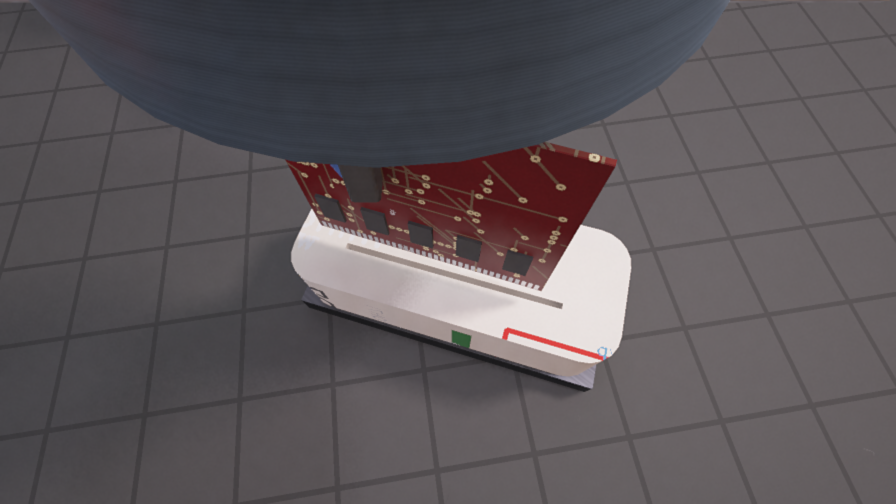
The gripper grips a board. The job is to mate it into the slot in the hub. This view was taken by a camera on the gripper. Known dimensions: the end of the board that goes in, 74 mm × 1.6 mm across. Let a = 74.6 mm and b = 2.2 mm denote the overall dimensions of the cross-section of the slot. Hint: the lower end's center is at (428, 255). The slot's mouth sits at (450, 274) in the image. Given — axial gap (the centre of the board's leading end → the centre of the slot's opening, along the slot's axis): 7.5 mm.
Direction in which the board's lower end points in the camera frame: [0.00, 0.43, 0.90]

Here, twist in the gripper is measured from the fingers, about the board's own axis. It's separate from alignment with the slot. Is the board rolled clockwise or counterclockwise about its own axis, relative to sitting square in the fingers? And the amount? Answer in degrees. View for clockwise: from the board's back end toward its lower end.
18.2 degrees clockwise

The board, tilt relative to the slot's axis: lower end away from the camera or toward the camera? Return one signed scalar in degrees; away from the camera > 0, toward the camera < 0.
-0.6

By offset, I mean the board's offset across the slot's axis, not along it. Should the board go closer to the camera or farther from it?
Closer

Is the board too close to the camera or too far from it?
Too far

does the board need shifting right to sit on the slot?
yes

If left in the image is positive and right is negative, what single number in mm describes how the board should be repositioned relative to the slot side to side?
-7.0 mm
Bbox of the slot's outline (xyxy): [347, 243, 560, 308]

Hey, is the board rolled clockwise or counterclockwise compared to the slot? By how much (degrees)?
1.1 degrees clockwise
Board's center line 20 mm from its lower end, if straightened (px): (424, 225)
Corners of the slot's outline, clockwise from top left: (350, 243), (560, 302), (558, 308), (347, 249)
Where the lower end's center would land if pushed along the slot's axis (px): (429, 264)
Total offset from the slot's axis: 8.1 mm
